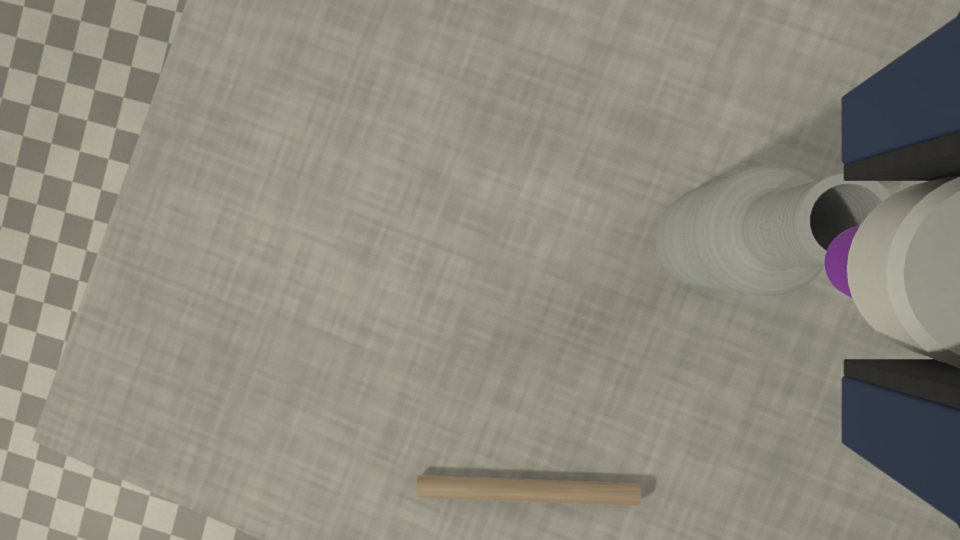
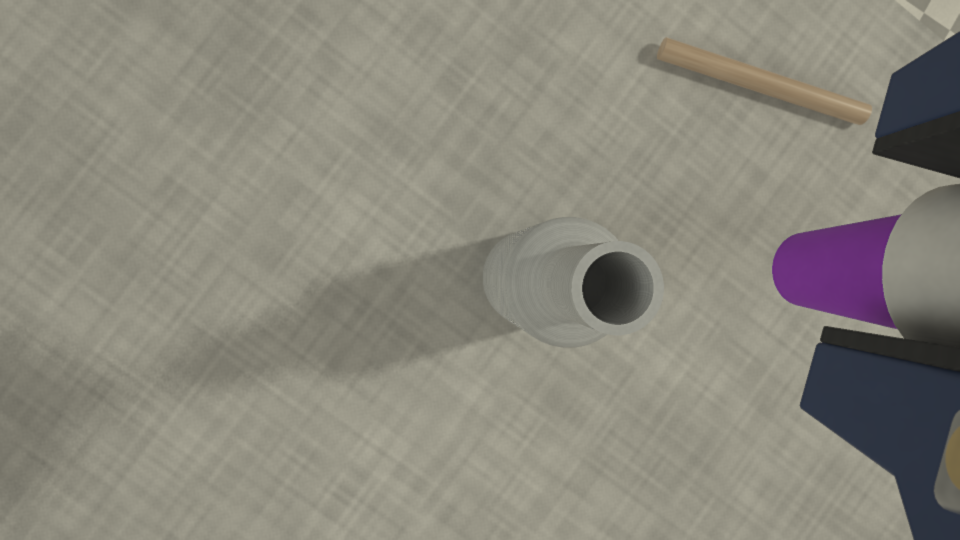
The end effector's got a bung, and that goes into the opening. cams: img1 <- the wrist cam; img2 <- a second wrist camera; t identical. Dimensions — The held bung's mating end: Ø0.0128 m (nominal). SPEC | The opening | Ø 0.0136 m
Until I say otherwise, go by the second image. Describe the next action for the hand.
Tilt the bung's back end 8° toward the camera, pivoting on its tip. Shift the bung 5 mm down in the image and 15 mm toward the camera. Then guide it straight in.
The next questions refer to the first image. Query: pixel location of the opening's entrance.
(847, 220)
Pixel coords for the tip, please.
(864, 262)
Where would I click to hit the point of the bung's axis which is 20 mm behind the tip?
(939, 267)
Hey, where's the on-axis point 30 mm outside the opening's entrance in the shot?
(957, 206)
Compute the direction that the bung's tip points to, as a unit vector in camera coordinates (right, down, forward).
[0.22, -0.04, 0.97]
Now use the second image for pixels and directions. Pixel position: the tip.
(804, 269)
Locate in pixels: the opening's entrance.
(618, 288)
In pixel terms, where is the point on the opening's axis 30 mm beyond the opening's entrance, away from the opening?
(685, 296)
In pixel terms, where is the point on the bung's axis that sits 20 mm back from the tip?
(945, 273)
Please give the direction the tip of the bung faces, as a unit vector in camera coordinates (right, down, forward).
[-0.22, -0.02, 0.97]
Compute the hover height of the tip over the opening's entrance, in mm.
33 mm
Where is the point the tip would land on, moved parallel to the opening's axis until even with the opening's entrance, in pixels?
(697, 268)
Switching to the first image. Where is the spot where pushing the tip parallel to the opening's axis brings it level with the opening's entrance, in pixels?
(771, 261)
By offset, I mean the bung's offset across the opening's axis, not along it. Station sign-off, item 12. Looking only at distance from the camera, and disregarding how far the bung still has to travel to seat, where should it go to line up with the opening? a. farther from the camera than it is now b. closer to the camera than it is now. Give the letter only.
a
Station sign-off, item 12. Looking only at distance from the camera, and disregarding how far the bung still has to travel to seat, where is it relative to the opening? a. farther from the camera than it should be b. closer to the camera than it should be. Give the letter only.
b
